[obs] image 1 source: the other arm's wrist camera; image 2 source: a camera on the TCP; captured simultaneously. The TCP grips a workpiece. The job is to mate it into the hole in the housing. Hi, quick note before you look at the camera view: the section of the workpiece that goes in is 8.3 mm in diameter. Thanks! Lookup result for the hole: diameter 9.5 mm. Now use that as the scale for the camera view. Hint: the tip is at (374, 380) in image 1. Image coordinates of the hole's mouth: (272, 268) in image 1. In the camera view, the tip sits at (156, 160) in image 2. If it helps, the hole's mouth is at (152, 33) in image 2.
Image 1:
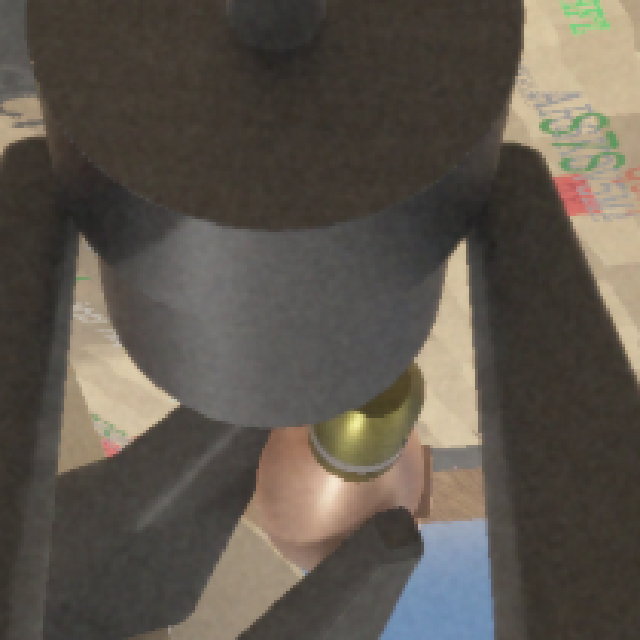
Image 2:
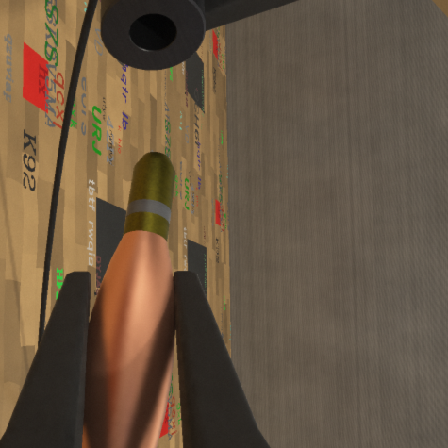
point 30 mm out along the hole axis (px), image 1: (270, 436)
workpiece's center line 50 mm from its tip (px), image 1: (331, 502)
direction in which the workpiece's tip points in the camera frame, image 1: [0.04, -0.37, -0.93]
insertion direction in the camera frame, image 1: [0.01, -0.50, -0.87]
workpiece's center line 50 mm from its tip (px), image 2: (119, 416)
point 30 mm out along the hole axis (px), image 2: (155, 156)
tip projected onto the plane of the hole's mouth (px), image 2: (153, 63)
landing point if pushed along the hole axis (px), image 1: (394, 232)

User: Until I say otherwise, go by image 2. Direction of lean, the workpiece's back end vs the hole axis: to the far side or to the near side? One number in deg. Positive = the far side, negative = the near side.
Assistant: 1

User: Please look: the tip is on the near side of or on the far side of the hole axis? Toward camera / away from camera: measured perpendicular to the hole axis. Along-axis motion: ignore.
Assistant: far side

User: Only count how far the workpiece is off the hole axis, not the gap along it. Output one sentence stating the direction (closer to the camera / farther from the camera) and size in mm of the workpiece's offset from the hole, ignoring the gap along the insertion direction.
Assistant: The workpiece is 8.1 mm farther from the camera.

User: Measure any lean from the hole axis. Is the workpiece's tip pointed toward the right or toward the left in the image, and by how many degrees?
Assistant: Toward the right, 8°

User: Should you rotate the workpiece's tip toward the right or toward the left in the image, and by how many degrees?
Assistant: Toward the left, 8°

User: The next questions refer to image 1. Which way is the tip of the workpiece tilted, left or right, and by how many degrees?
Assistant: Right, 2 degrees

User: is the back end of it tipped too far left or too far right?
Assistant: left
